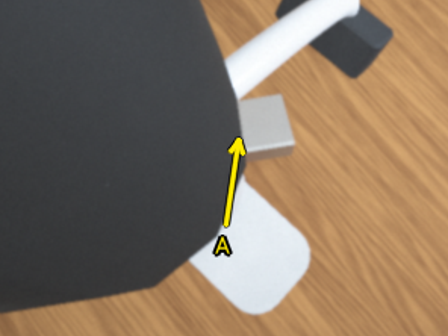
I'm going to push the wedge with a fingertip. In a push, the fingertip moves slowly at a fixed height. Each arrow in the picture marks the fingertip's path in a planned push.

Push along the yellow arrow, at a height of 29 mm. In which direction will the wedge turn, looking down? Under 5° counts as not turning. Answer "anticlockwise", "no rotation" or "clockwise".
clockwise
